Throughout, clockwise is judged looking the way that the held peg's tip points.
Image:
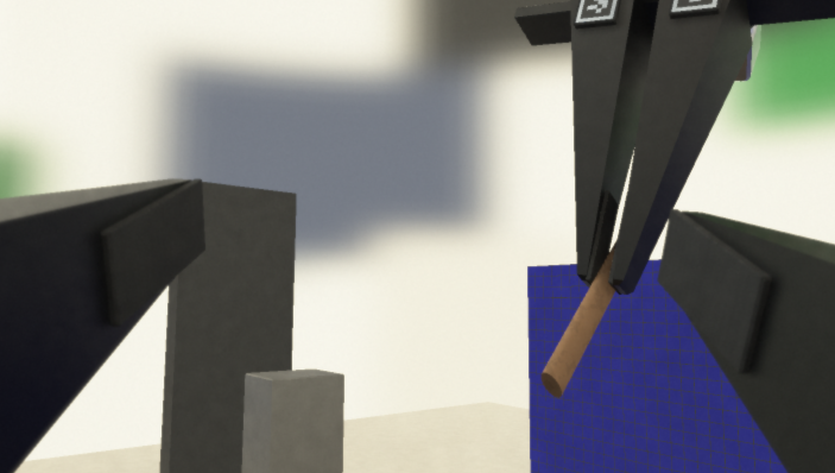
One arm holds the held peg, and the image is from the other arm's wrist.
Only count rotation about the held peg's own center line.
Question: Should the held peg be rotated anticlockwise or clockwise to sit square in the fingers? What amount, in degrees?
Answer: 15° anticlockwise
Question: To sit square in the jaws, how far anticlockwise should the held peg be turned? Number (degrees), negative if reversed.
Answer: 15
